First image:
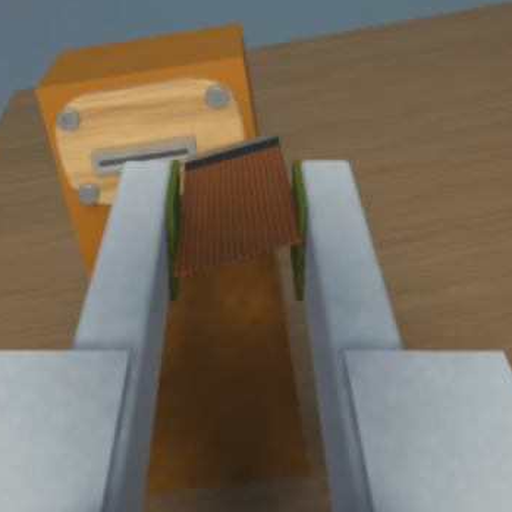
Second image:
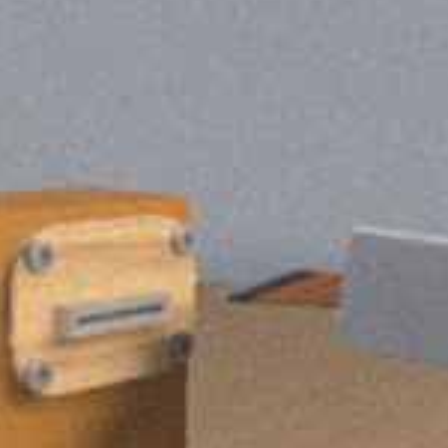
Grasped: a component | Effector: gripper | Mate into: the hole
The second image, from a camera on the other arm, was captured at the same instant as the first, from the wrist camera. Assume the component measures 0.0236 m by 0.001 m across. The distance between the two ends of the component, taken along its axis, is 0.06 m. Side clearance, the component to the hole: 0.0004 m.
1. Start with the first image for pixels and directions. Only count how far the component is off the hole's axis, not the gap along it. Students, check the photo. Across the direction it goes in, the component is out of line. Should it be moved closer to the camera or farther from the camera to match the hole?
Farther
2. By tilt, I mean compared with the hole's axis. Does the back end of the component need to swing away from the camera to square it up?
Yes
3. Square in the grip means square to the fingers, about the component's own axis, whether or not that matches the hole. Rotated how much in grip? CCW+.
+16°
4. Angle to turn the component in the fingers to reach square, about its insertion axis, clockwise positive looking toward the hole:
+16°
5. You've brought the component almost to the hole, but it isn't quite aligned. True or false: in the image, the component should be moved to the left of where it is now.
True
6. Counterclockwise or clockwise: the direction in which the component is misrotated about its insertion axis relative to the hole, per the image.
counterclockwise
